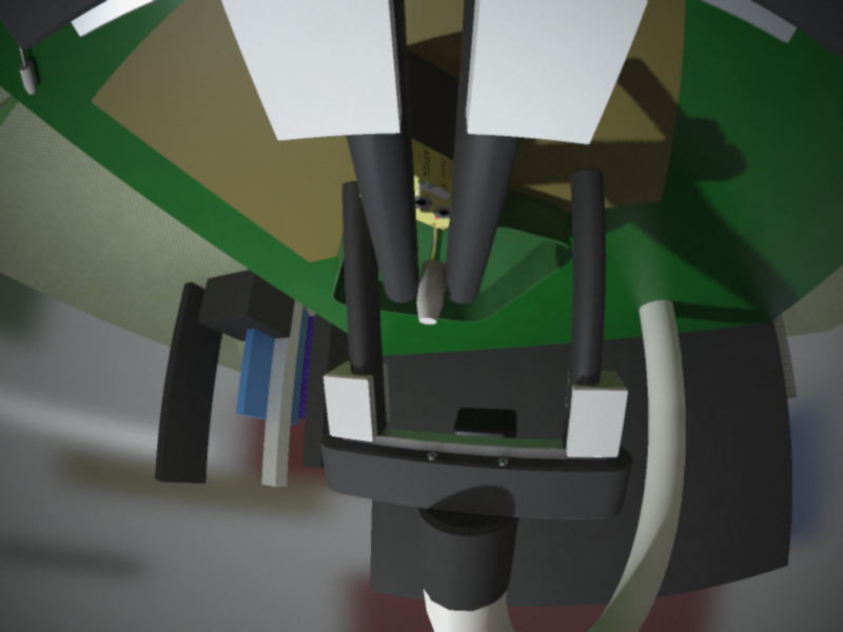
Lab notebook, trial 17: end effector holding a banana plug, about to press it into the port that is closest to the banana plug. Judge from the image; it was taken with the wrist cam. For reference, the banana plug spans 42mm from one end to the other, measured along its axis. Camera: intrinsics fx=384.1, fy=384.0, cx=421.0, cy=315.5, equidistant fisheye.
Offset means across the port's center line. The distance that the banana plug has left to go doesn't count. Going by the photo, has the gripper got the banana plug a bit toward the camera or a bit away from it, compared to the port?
A bit away from the camera, 1.2 mm.
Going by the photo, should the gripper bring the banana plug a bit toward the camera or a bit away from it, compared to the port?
A bit toward the camera, 1.2 mm.
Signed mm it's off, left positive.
2.4 mm
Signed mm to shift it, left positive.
-2.4 mm
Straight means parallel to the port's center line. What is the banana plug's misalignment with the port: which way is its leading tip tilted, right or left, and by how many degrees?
Right, 5 degrees
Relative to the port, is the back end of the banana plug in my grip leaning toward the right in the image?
No
